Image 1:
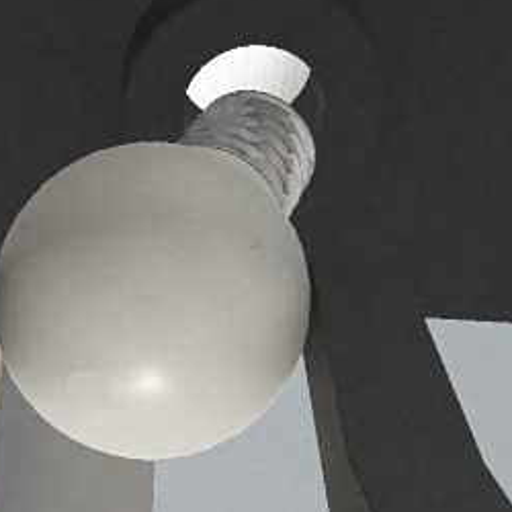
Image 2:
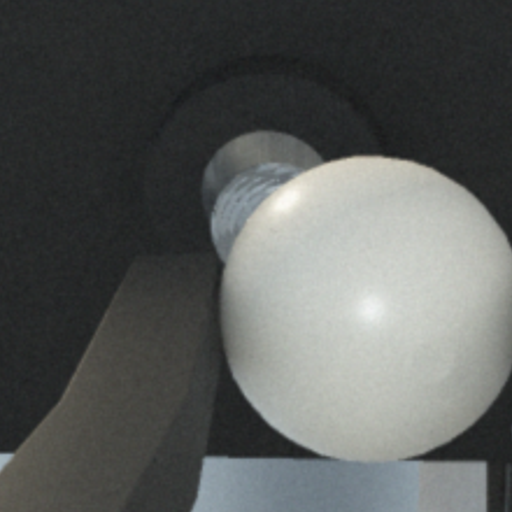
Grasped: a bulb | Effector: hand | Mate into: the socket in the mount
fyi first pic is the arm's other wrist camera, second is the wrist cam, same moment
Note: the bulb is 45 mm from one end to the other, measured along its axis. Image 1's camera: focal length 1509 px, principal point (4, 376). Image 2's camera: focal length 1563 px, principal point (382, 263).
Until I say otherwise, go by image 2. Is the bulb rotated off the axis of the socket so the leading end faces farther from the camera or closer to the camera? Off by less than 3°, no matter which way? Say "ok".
Farther
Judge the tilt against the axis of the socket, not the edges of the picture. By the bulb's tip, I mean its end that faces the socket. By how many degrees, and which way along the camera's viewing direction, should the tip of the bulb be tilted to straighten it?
7° toward the camera
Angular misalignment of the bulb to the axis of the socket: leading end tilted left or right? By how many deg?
Left, 20°
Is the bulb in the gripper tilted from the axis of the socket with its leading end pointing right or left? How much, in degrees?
Left, 20°
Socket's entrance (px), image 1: (253, 112)
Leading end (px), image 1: (254, 146)
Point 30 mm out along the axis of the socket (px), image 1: (273, 248)
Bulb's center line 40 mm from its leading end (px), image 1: (113, 354)
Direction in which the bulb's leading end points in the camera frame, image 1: [0.43, -0.56, 0.71]
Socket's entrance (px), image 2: (267, 194)
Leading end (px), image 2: (267, 219)
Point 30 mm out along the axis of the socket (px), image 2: (253, 295)
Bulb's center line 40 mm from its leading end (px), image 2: (408, 340)
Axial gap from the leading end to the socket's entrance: 8 mm
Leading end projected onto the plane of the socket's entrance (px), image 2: (270, 194)
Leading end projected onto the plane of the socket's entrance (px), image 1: (249, 112)
